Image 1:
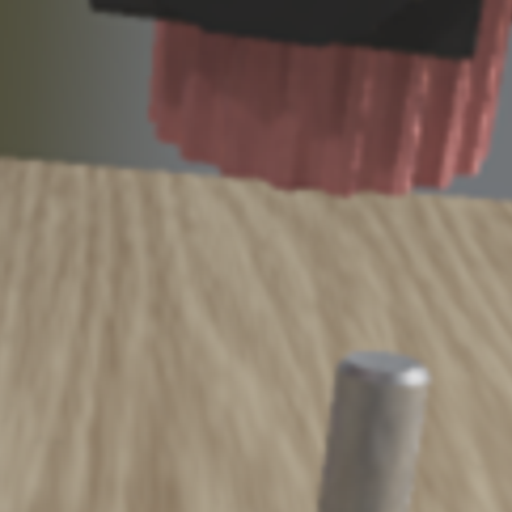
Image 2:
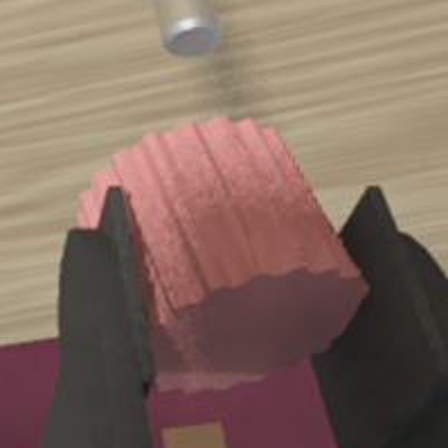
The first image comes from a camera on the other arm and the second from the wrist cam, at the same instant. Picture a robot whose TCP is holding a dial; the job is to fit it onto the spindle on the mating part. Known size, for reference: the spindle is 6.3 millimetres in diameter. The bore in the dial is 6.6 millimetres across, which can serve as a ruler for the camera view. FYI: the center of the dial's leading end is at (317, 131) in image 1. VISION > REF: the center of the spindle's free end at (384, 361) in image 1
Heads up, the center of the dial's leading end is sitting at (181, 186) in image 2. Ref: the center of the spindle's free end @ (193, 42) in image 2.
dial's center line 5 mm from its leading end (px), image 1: (328, 51)
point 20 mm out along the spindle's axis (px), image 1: (431, 34)
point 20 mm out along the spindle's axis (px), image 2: (241, 210)
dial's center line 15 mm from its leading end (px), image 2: (245, 326)
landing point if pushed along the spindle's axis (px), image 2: (157, 83)
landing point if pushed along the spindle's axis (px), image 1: (293, 335)
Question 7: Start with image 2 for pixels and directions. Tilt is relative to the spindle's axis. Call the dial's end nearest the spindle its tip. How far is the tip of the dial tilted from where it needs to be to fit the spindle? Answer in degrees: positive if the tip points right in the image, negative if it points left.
-10°
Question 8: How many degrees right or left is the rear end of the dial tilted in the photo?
10° right.
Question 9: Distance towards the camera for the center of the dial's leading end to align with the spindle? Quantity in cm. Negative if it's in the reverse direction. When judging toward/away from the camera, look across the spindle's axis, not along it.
0.57
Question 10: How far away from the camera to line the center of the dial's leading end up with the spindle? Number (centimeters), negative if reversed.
-0.57
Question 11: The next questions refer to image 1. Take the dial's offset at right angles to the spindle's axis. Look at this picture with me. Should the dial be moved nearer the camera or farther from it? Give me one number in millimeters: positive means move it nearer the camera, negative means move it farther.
+4.0 mm
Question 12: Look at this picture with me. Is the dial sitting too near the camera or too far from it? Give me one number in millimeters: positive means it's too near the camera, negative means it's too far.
-4.0 mm
